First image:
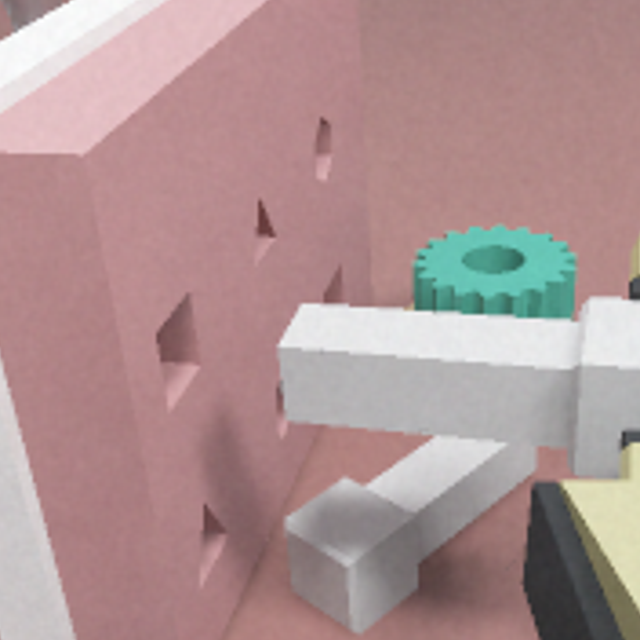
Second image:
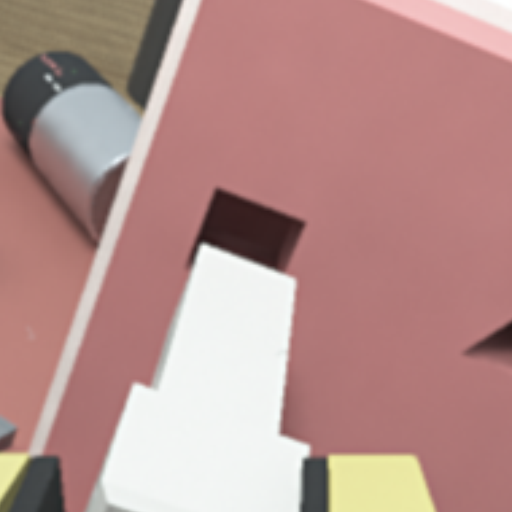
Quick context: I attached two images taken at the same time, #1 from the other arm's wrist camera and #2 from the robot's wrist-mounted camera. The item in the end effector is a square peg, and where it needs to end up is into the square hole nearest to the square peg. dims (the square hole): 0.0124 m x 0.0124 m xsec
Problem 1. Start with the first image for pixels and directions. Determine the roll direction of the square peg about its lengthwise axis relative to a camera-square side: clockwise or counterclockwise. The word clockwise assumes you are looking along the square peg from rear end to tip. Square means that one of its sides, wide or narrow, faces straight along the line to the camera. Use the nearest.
Counterclockwise
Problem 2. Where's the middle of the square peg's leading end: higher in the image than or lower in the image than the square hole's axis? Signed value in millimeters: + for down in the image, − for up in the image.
0
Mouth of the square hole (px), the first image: (179, 350)
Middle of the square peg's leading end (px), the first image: (294, 361)
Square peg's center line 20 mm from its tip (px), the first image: (441, 373)
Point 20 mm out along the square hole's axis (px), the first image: (317, 362)
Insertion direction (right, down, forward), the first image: [-0.95, -0.09, 0.30]
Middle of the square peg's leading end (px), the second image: (231, 303)
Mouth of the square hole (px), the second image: (244, 245)
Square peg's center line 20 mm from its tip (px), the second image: (213, 388)
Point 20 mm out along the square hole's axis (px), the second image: (229, 314)
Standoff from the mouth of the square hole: 17 mm
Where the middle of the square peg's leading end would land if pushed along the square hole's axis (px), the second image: (244, 247)
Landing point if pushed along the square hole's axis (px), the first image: (179, 351)
